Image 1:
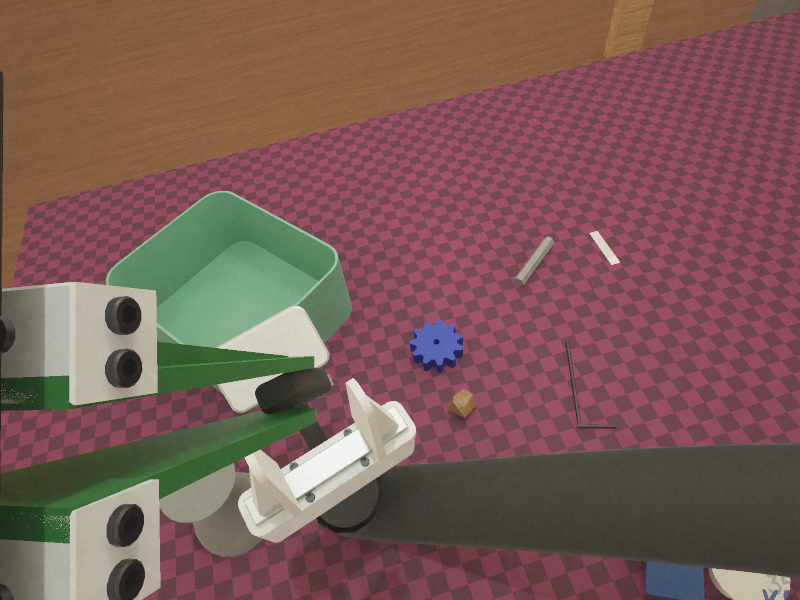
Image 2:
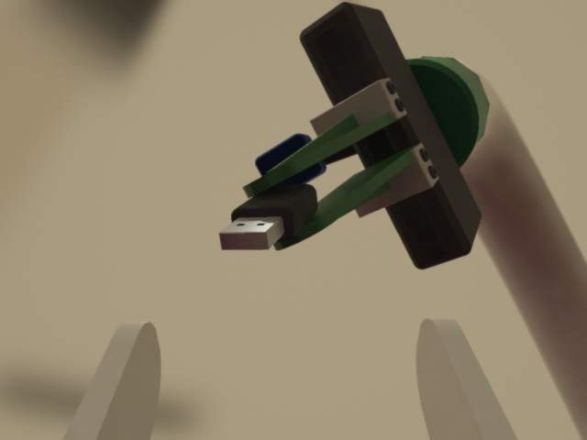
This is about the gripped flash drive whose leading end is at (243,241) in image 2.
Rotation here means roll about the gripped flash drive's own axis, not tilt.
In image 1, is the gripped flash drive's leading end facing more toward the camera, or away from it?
Away
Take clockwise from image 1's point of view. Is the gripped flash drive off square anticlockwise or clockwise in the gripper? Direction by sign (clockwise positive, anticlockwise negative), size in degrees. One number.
-23
